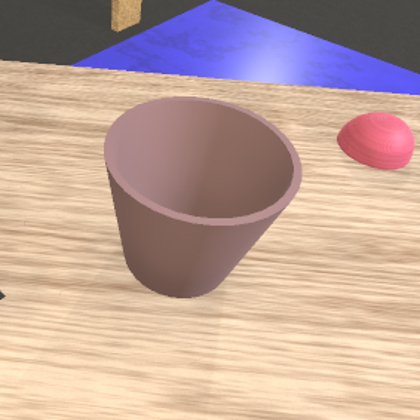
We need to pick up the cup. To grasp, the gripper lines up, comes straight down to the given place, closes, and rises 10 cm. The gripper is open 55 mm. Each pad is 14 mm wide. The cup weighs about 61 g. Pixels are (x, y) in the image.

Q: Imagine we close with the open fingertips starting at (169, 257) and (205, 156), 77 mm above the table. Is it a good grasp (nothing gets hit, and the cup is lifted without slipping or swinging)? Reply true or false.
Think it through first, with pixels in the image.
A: Way in: clear.
Between the pads: nothing. They close 4 mm short of it.
Answer: false
